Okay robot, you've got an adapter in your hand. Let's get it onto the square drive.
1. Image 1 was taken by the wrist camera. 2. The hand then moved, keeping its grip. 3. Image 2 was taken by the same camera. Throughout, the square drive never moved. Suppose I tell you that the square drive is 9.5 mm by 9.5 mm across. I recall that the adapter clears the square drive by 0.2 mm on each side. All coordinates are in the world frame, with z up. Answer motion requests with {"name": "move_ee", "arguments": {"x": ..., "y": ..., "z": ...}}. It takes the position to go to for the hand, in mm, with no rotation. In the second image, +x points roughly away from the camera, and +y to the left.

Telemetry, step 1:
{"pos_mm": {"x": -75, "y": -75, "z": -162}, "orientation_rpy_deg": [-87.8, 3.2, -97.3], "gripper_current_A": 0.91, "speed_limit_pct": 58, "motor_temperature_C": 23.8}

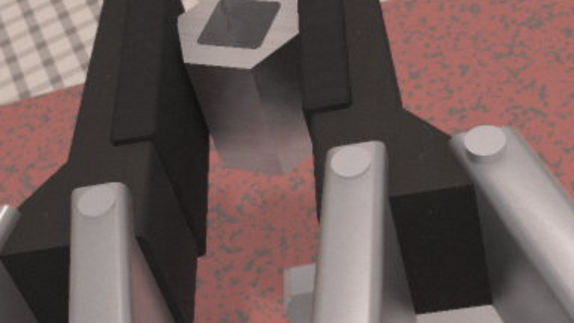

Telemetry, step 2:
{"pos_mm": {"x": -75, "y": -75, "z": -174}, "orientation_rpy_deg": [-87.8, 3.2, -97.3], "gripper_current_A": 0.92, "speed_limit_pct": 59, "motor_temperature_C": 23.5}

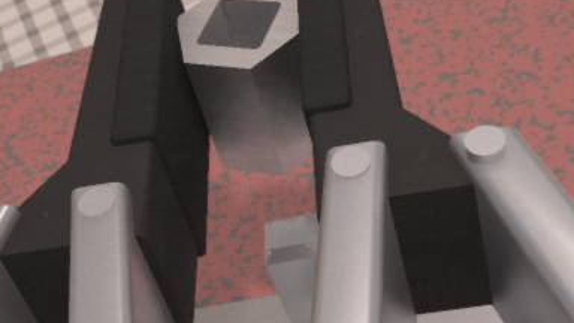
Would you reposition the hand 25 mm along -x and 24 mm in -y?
{"name": "move_ee", "arguments": {"x": -100, "y": -99, "z": -174}}
